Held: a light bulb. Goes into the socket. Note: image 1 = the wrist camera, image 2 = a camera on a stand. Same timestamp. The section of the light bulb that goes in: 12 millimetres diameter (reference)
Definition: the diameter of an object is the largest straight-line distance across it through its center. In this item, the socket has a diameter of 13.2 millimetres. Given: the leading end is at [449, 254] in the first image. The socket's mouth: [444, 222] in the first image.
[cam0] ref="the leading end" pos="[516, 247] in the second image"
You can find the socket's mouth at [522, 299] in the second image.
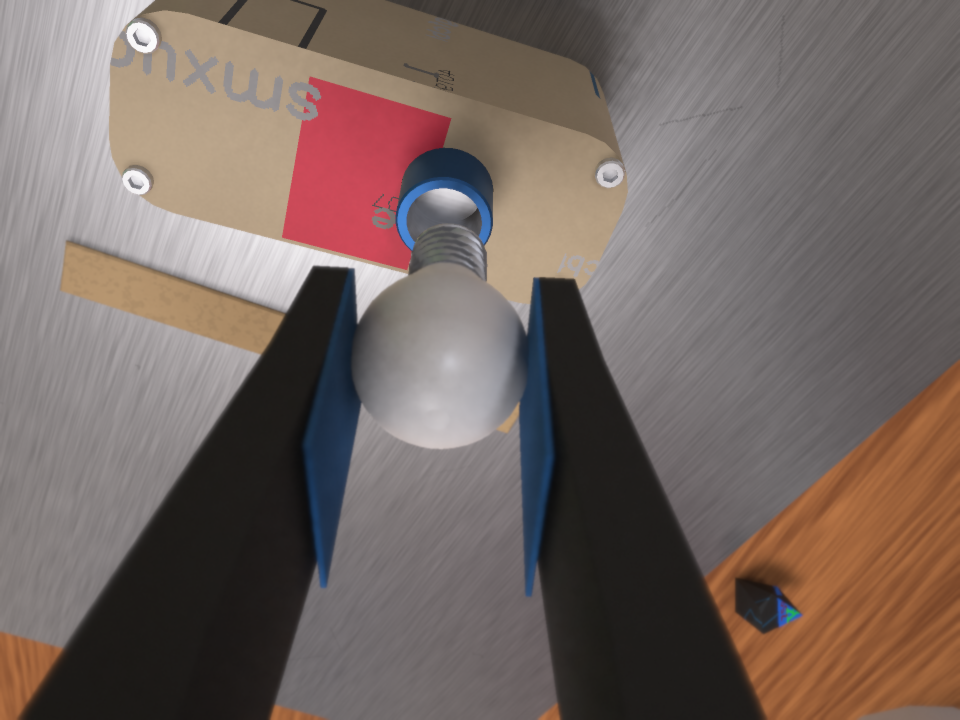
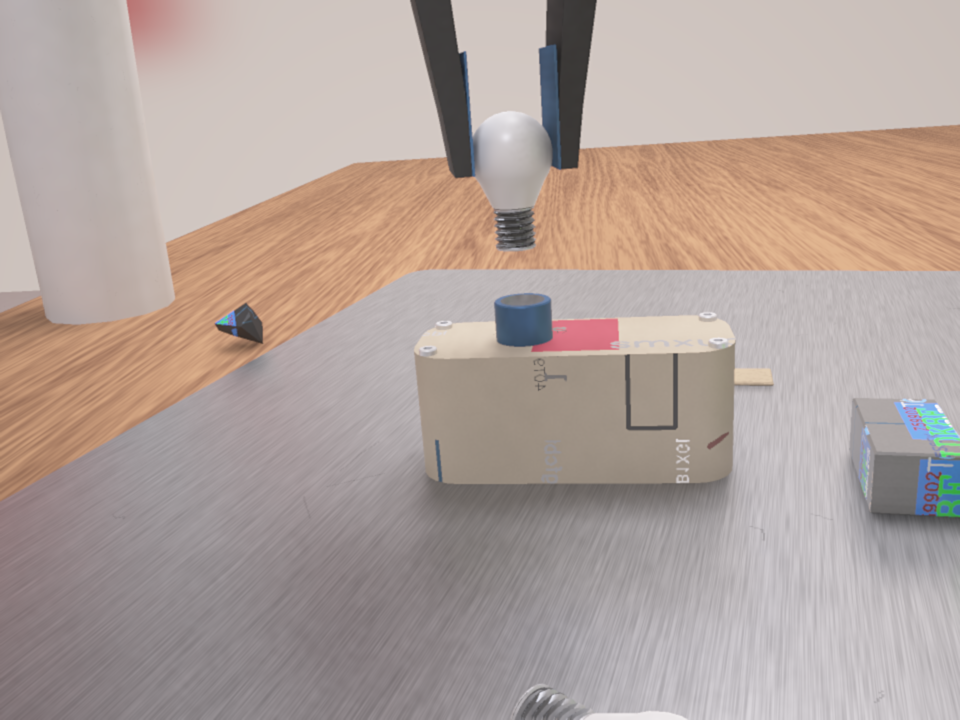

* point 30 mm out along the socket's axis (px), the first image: [434, 324]
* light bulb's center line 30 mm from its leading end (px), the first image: [439, 377]
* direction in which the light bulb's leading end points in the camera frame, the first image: [0.01, -0.63, 0.78]
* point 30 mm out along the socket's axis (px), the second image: [516, 198]
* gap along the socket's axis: 16 mm
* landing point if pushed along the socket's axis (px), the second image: [519, 303]
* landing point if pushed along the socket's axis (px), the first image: [453, 204]
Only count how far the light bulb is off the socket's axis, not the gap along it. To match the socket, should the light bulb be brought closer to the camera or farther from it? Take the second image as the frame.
Farther
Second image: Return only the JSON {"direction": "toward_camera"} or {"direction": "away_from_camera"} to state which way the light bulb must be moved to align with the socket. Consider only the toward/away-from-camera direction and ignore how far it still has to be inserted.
{"direction": "away_from_camera"}
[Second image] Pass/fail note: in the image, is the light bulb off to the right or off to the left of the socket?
Off to the left
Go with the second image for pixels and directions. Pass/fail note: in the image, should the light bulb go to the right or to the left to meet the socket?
To the right
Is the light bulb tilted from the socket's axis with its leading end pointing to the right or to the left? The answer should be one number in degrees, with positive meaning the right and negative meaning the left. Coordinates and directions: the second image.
0
